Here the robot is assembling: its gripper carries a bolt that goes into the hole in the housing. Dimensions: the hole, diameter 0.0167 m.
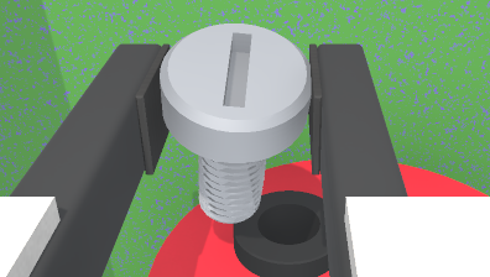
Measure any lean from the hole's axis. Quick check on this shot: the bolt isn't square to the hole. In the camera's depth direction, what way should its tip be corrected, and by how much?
Toward the camera, 19.9°

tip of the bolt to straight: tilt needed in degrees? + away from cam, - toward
-19.9°

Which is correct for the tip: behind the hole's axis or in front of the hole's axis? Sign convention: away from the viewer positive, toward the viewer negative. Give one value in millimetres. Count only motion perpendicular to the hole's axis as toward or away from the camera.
-1

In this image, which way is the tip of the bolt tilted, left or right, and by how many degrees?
Left, 5.1 degrees

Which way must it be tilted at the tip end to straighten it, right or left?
right
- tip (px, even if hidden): [230, 197]
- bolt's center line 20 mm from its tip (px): [233, 149]
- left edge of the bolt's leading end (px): [201, 197]
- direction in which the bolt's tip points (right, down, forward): [-0.11, 0.69, 0.72]
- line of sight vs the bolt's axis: 33.1°
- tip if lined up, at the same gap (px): [288, 192]
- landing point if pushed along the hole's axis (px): [231, 228]
